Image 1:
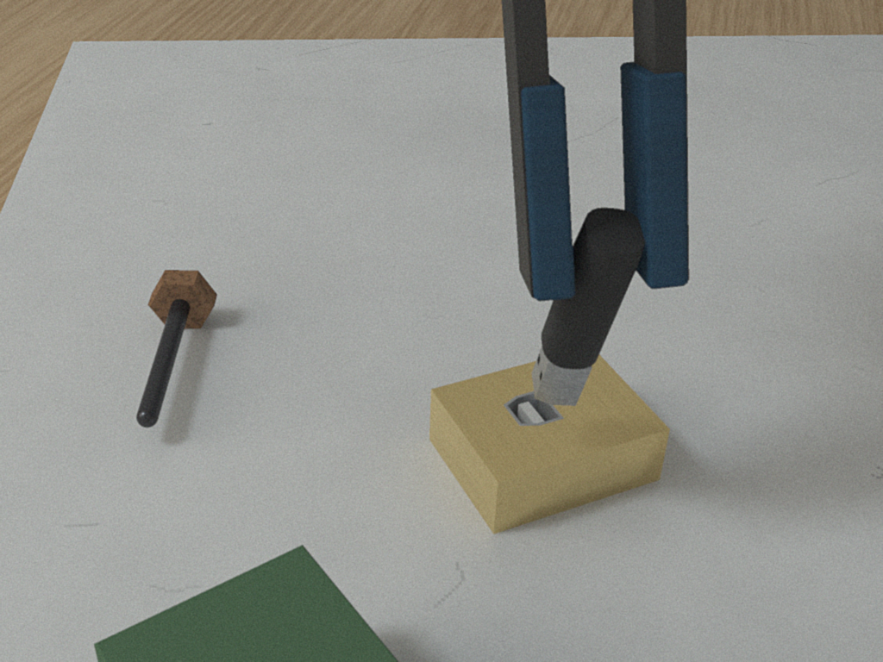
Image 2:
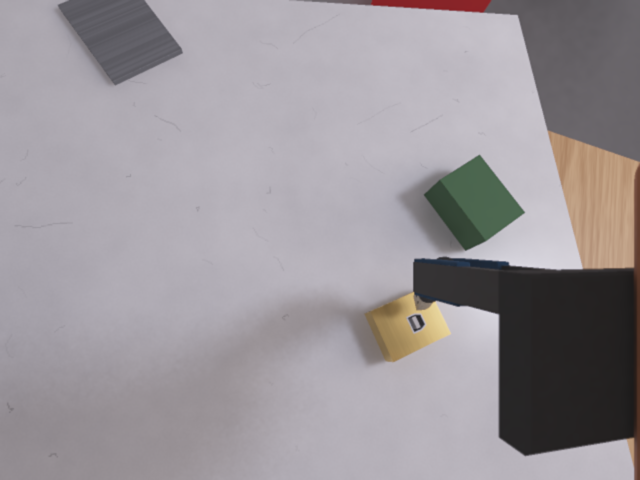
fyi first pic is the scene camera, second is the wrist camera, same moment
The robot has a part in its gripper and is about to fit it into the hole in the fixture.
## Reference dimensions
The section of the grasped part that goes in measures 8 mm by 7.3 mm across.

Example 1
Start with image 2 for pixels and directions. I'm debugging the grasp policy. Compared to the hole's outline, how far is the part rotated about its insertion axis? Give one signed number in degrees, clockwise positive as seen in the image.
21°

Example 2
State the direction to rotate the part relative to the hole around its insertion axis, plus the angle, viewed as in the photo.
counterclockwise, 21°

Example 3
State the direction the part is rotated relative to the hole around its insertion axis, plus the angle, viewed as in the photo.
clockwise, 21°

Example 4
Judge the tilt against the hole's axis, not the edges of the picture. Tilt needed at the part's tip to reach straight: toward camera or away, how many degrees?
Toward, 3°

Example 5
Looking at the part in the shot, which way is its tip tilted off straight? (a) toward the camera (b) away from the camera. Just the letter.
b

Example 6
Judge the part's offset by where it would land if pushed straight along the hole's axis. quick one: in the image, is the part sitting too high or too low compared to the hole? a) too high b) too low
a

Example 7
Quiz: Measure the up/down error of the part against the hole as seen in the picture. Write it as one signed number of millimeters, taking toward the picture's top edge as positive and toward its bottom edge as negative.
+9.2 mm

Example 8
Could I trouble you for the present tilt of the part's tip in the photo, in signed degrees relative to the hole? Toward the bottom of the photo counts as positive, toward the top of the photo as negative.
+17°

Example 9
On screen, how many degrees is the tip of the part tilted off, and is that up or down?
17°, down

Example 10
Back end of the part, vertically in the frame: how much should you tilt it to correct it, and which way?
17°, down
